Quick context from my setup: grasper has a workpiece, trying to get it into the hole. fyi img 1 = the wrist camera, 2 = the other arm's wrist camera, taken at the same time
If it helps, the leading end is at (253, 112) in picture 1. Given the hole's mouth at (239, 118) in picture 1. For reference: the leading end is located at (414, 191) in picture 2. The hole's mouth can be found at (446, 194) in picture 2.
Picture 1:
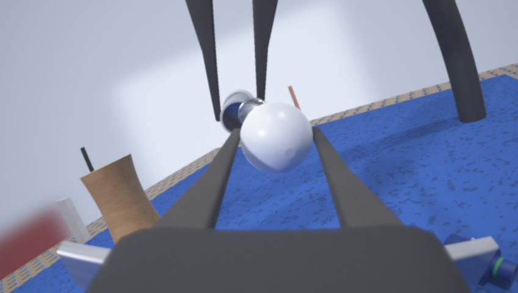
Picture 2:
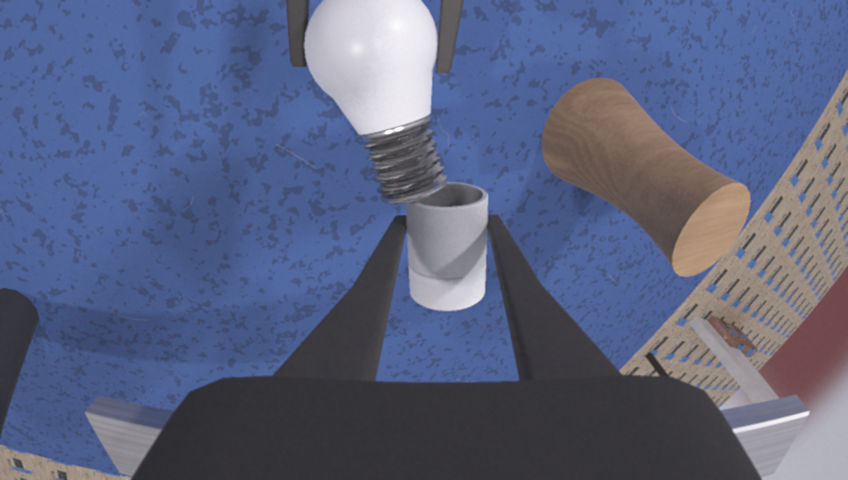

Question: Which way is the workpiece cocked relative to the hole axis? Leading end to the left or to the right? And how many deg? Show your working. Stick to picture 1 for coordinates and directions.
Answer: Leading end at (253, 112)
50 mm back along its center line: (274, 135)
If it were straight, that would be at (255, 135)
The difference has a component of 18.8 px to the right
At about 1.59 px/mm, that's 18.8 / 1.59 = 11.8 mm
Its tail end leans asin(11.8 / 50) = 14° that way, so its leading end points to the left
So: left, 14°
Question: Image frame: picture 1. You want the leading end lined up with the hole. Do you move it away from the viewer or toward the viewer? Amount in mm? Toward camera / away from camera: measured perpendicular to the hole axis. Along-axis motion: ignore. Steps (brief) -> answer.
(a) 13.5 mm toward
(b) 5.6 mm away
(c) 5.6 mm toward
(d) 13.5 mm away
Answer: Picture 1: leading end at (253, 112), hole at (239, 118)
Picture 2: leading end at (414, 191), hole at (446, 194)
Let g be the gap along the axis, d the offset away from picture 1's camera, and s the offset to the right in picture 1
s ≈ 11.5 mm
In picture 1 it looks -5.3 mm out along the axis: 0.31 g + 0.95 d - 0.08 s = -5.3
In picture 2 it looks 1.1 mm out along the axis: 0.95 g + 0.32 d + 0.01 s = 1.1
Solving: g = 2.9 mm, d = -5.6 mm
So: b
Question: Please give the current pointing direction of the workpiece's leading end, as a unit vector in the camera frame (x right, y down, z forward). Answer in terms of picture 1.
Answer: [-0.28, -0.40, 0.87]
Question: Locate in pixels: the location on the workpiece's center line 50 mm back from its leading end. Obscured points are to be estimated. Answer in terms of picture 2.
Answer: (374, 56)
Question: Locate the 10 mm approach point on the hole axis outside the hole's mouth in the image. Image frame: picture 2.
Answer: (446, 168)
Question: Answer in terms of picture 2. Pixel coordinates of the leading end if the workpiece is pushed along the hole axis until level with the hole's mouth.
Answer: (414, 199)
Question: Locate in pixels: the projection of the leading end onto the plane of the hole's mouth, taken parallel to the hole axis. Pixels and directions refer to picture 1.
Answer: (253, 111)
